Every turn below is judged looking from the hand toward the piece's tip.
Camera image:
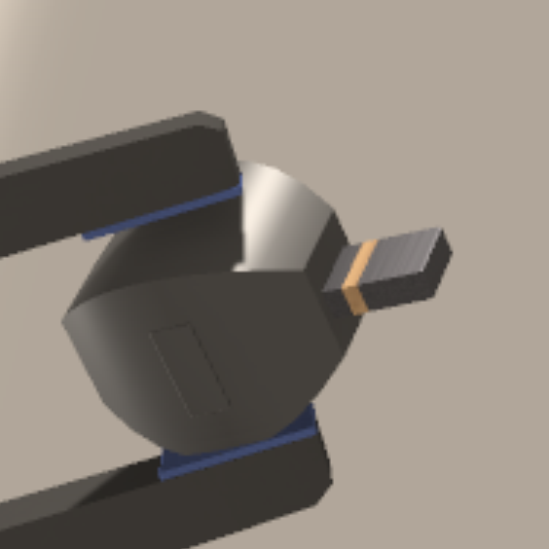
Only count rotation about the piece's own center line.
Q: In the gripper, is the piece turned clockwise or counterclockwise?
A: clockwise
